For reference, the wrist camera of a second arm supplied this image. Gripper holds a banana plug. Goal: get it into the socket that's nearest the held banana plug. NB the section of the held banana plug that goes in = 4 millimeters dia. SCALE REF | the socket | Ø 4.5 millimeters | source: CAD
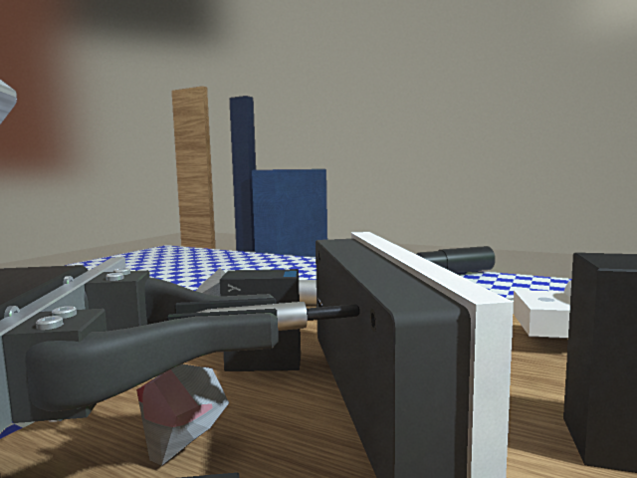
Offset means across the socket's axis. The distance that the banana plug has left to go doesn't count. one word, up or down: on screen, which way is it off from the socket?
up
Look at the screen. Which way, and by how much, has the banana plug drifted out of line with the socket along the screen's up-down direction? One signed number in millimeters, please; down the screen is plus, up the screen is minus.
-3 mm
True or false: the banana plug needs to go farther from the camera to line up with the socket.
False
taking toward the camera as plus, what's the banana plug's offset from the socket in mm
-16 mm
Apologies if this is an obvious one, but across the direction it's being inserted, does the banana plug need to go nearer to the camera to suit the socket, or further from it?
nearer
